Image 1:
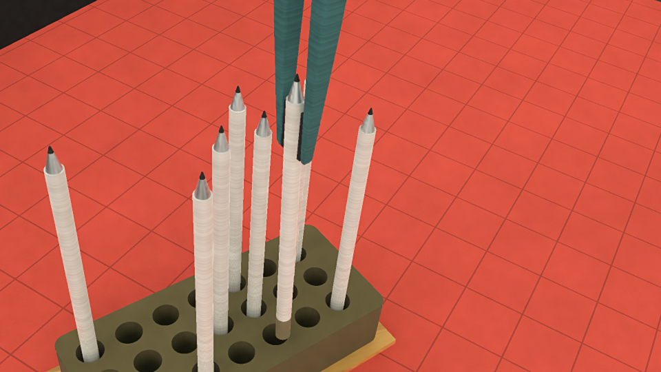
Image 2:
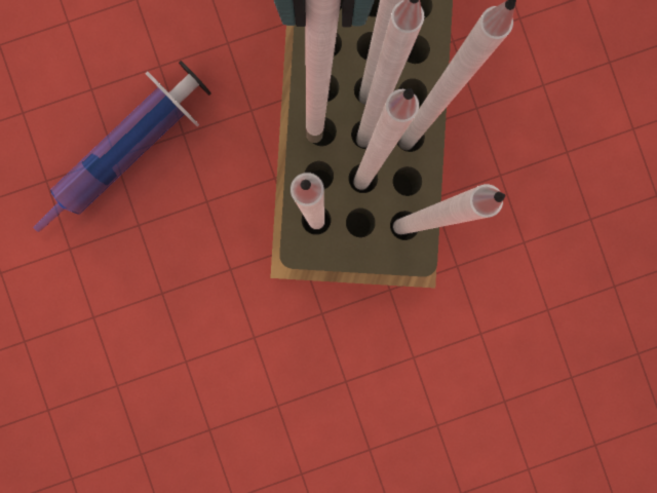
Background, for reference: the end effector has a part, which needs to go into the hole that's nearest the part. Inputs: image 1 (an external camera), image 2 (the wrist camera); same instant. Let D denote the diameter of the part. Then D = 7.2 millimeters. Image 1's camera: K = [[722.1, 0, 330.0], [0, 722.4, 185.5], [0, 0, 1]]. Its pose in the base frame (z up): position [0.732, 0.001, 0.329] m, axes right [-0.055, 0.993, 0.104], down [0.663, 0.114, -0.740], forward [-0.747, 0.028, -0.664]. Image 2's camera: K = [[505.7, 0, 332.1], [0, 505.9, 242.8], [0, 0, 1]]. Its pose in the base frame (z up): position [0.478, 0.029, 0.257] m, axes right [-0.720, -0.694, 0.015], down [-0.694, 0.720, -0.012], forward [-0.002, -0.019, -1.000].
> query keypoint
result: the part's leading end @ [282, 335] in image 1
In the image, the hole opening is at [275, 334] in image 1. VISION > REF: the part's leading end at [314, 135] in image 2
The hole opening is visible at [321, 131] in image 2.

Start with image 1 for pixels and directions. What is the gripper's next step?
Shift the part 3.6 mm left. Then guide it straight in.
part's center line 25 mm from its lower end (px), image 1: [284, 301]
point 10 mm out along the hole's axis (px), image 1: [276, 321]
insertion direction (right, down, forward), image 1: [-0.10, 0.74, 0.66]
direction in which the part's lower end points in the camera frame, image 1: [-0.08, 0.76, 0.65]
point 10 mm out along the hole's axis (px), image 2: [321, 125]
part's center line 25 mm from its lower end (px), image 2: [315, 120]
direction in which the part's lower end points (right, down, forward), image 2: [-0.05, 0.02, 1.00]
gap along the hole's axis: 1.2 mm
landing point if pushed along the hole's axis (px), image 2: [314, 135]
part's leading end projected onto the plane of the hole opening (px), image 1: [282, 336]
